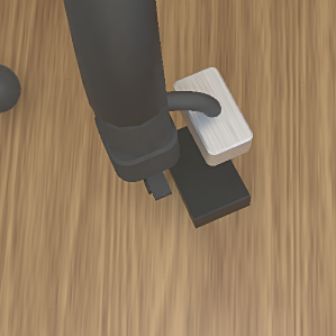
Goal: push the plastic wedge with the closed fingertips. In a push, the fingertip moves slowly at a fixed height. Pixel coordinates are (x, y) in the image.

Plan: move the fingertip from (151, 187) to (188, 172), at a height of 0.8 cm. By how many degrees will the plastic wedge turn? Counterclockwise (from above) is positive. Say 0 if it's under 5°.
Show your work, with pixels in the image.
In the image, it goes mostly right.
The center of mass is at (207, 180).
The push's line passes above the center of mass.
Pushing right, above the center of mass, turns it clockwise.
Answer: -10
